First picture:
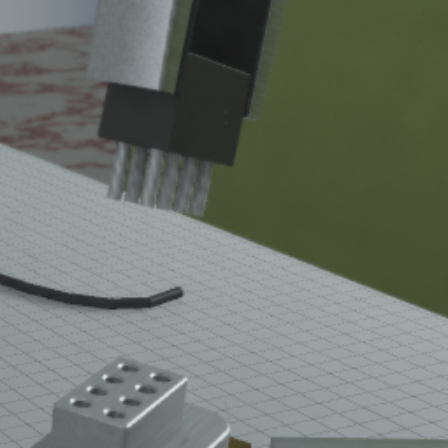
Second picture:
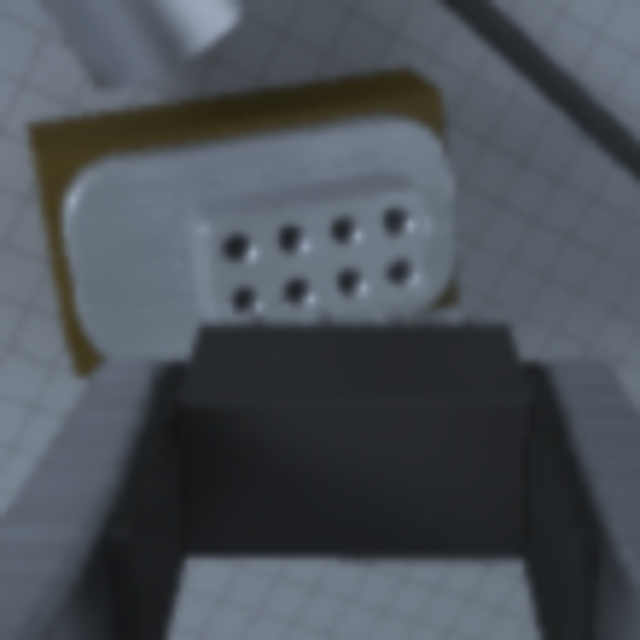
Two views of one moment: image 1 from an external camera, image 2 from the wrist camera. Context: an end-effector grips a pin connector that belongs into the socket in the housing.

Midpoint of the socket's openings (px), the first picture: (122, 389)
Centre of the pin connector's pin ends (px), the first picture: (155, 207)
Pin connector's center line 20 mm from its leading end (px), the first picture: (173, 118)
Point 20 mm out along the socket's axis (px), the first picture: (131, 304)
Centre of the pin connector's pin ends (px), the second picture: (354, 354)
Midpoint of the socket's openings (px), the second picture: (321, 262)
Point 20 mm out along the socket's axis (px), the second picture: (362, 298)
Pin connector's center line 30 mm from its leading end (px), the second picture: (354, 466)
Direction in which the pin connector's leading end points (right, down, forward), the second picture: [0.00, -0.36, 0.93]
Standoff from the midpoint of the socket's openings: 40.4 mm
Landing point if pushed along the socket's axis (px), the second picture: (272, 268)
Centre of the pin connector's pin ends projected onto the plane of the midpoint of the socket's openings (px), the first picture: (137, 379)
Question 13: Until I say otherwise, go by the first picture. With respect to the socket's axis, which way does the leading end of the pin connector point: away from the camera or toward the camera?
Toward
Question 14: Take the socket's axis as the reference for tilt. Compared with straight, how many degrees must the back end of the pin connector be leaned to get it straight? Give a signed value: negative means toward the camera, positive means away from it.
-16°
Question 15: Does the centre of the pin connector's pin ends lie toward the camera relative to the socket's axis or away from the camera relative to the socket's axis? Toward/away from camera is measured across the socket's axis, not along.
Away
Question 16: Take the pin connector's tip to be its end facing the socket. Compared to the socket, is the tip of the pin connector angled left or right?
Left.
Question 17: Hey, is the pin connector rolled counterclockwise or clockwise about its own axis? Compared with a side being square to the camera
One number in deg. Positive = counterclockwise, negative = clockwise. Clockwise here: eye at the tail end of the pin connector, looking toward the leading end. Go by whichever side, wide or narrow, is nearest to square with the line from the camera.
-27
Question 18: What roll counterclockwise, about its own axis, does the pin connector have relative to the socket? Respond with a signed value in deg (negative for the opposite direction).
-6
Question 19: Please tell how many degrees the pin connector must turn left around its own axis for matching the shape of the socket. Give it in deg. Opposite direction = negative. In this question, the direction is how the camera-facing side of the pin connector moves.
-6
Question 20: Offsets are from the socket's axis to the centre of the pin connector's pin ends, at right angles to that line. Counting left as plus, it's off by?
-3.1 mm
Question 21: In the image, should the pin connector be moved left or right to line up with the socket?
Left
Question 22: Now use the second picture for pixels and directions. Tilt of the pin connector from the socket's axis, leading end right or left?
Right
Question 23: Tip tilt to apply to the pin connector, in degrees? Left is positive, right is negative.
+17°
